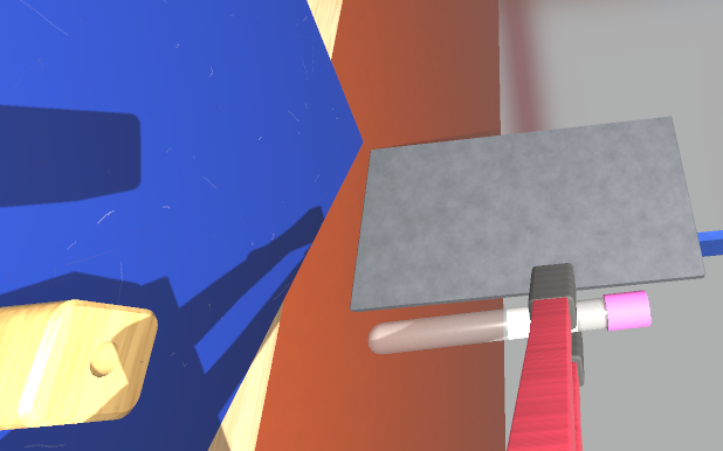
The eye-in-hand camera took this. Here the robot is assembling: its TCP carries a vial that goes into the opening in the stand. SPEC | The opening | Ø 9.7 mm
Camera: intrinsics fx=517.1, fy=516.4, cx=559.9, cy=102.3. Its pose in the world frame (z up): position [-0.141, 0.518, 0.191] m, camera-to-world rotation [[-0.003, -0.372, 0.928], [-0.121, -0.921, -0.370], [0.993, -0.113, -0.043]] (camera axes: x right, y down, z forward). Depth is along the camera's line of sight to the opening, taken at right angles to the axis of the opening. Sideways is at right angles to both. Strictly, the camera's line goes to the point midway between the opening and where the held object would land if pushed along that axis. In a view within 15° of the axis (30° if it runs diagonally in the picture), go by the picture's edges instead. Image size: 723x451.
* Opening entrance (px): [104, 359]
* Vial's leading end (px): [368, 340]
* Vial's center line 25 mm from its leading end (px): [456, 329]
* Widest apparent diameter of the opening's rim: 39 px
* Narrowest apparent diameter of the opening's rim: 26 px
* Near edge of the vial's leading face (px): [366, 340]
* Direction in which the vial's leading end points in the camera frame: [-0.99, 0.09, -0.05]
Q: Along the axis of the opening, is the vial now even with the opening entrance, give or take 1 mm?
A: No
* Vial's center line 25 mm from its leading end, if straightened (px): [454, 331]
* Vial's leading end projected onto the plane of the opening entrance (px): [97, 366]
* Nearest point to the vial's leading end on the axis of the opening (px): [372, 333]
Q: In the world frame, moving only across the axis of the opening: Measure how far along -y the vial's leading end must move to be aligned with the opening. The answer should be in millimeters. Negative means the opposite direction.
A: 0
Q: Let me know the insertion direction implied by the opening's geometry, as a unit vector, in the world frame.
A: [0.00, 0.00, -1.00]
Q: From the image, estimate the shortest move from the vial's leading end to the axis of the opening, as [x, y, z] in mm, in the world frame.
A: [2.7, -0.2, 0.0]
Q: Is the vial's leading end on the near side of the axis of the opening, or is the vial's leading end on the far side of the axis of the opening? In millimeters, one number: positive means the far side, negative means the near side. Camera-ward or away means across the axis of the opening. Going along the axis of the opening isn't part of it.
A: -2
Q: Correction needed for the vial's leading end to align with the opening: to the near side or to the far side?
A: Far side
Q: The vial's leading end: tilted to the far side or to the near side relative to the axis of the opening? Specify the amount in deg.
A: 6° to the near side
